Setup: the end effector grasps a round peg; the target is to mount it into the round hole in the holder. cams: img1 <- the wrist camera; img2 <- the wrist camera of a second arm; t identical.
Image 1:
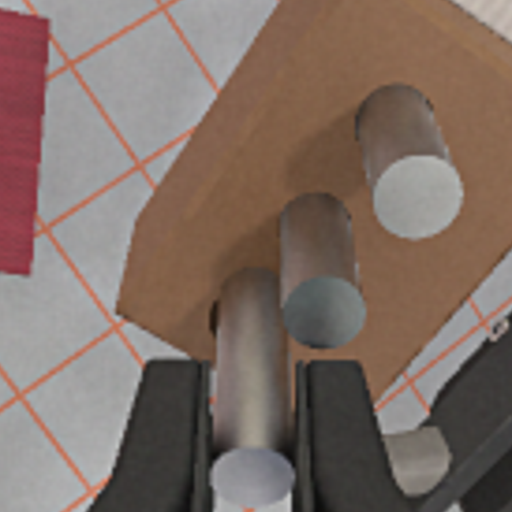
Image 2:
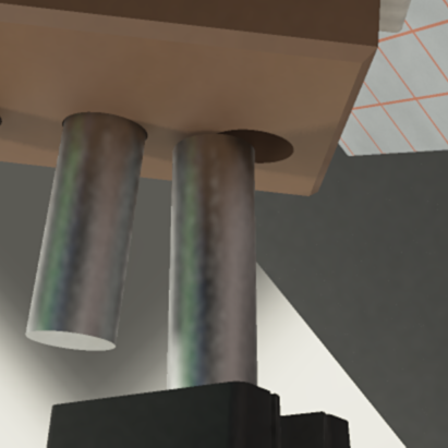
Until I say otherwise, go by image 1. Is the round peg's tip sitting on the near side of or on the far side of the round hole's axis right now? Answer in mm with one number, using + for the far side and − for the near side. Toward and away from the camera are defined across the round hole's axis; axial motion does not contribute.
-4.2
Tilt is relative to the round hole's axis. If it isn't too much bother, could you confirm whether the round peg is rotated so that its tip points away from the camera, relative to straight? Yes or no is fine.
No
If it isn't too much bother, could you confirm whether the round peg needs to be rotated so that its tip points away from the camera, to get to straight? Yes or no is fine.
Yes
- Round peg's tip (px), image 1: [253, 296]
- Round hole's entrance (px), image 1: [243, 320]
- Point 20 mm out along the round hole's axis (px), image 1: [241, 397]
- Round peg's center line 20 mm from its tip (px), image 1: [253, 387]
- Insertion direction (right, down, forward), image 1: [0.01, -0.57, 0.82]
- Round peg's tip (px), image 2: [213, 152]
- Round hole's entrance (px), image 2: [251, 146]
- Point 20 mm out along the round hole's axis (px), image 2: [234, 318]
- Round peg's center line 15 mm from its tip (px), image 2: [213, 276]
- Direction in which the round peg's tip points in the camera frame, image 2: [0.00, -0.90, 0.43]
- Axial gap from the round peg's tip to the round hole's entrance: 0.7 mm
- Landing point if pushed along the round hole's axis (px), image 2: [214, 146]
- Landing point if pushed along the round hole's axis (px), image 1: [253, 293]
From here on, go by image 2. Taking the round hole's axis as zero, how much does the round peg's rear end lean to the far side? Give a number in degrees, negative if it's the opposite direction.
-3.7
